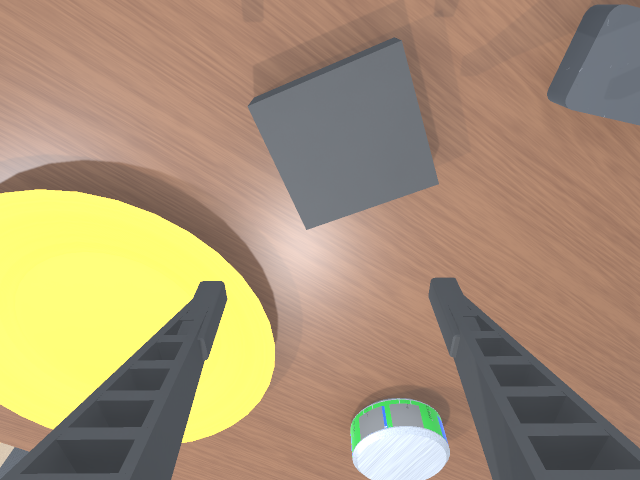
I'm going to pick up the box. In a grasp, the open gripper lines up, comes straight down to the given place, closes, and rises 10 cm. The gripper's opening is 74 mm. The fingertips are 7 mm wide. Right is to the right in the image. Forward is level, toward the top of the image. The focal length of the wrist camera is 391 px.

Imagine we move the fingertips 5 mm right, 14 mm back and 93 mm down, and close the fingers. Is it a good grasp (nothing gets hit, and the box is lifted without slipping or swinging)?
No.

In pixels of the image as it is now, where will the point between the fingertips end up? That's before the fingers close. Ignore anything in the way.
(334, 210)
